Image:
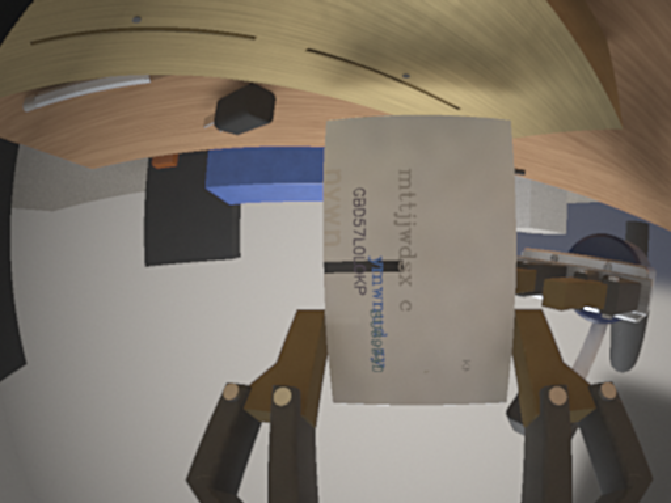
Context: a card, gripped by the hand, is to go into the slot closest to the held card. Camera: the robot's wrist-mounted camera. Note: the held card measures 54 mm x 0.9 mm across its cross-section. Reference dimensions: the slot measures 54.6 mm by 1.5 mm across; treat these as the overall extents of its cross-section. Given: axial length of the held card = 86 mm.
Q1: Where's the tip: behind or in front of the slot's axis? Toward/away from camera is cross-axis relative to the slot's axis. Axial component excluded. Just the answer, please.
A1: behind
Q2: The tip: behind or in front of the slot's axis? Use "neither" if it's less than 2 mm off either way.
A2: behind
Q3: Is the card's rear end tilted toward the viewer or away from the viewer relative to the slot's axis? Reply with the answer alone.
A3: toward
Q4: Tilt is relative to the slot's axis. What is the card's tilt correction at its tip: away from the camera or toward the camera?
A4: The tip needs 3° toward the camera.
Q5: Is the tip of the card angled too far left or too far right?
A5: Too far left
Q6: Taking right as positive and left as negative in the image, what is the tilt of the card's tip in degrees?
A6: -2°
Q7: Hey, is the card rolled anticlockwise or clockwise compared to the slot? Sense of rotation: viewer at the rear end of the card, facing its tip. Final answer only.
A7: anticlockwise
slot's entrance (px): (397, 80)
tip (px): (418, 115)
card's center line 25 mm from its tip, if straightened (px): (416, 196)
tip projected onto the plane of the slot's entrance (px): (419, 90)
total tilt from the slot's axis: 3°
